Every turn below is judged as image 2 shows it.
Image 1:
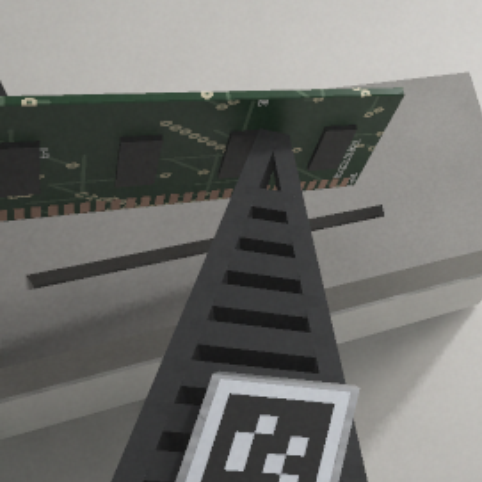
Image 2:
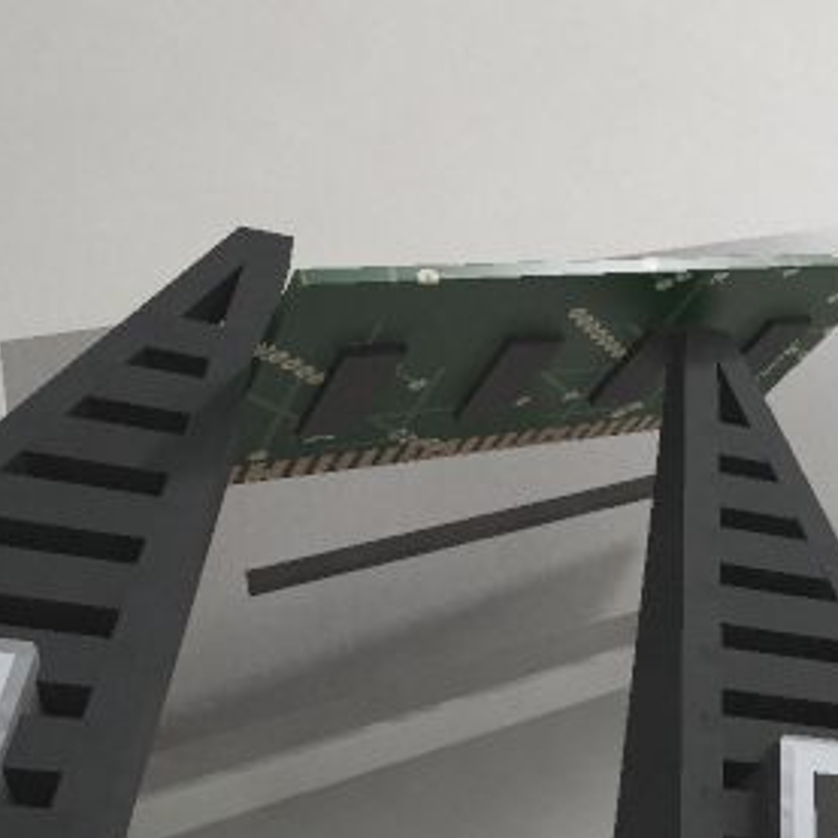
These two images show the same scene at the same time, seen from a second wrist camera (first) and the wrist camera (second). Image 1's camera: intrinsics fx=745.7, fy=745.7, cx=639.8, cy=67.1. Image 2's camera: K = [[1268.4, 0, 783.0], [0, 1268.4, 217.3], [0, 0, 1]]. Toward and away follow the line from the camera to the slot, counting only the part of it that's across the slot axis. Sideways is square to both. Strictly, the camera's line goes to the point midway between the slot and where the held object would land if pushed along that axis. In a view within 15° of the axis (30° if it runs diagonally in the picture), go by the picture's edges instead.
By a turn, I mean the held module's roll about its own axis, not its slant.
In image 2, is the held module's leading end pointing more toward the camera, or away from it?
Away
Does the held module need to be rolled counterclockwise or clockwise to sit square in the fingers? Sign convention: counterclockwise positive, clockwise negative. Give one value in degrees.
-24
